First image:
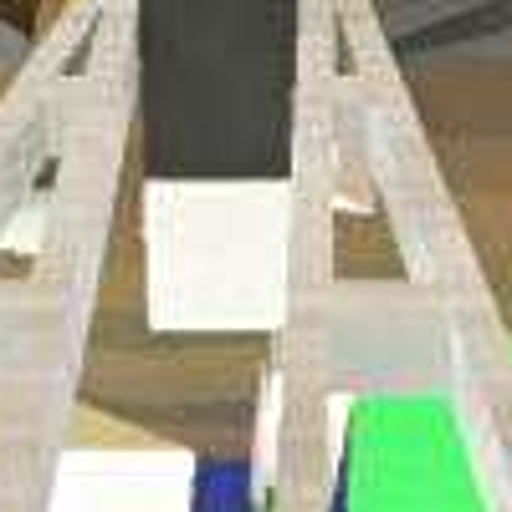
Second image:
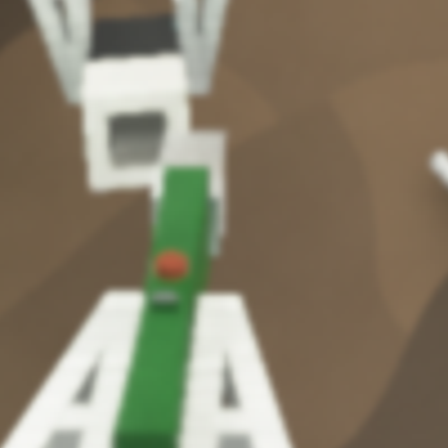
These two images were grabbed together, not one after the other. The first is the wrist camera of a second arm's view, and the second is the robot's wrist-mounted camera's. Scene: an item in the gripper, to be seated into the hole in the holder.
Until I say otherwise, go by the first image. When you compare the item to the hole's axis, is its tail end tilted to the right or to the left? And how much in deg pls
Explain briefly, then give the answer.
Leading end at (311, 346)
10 mm back along its center line: (300, 416)
If it were straight, that would be at (312, 426)
The difference has a component of 11.3 px to the left
At about 9.54 px/mm, that's 11.3 / 9.54 = 1.2 mm
Its tail end leans asin(1.2 / 10) = 7° that way, so its leading end points to the right
Answer: Left, 7 degrees

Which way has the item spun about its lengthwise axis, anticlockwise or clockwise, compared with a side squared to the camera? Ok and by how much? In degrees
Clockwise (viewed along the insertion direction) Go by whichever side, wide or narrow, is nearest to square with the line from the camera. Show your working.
Across its leading end, its midline runs from (274, 344) to (348, 348)
Square to the camera, that would run from (274, 340) to (348, 353)
So it's rolled about 9° clockwise
Answer: Clockwise, 9 degrees

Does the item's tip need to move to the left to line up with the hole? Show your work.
Leading end at (311, 346), hole at (232, 279)
Gap along the axis ≈ 8.4 mm
Pushed straight in, it lands at (311, 278)
Its miss has a component of 78.3 px to the right
Scale that way ≈ 9.9 px/mm
Offset = 78.3 / 9.9 = 7.9 mm
Answer: Yes

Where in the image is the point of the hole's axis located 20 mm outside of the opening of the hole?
(236, 439)

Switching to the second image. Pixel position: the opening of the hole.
(138, 139)

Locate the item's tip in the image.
(196, 156)

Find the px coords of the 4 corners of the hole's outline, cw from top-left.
(105, 113), (166, 108), (170, 165), (110, 170)

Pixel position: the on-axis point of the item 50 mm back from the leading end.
(161, 390)

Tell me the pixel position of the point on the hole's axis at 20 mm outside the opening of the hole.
(138, 193)

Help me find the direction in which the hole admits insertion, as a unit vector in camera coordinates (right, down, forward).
[-0.10, -0.24, 0.97]

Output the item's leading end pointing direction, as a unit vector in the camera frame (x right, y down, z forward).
[0.02, -0.36, 0.93]

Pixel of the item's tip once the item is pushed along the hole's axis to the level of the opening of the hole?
(193, 136)
